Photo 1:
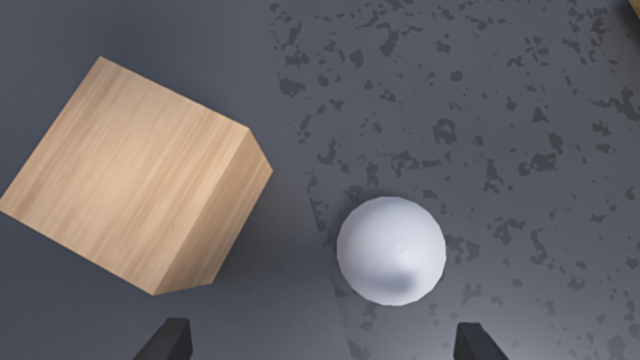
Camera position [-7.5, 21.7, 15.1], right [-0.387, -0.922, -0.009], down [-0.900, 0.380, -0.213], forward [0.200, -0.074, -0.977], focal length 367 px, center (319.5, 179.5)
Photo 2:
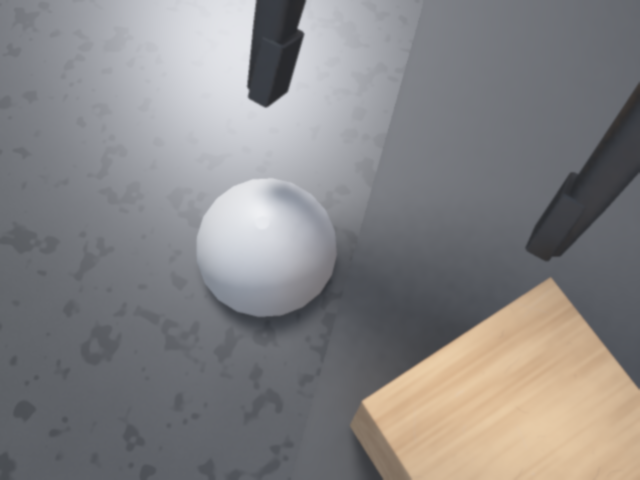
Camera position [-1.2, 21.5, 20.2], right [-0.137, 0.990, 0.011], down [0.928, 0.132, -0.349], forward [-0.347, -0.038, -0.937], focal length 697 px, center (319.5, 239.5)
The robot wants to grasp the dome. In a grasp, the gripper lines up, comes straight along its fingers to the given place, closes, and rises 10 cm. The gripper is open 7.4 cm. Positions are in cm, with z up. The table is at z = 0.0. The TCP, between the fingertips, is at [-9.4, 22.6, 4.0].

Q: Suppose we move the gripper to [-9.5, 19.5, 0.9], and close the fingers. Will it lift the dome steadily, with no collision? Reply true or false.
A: false
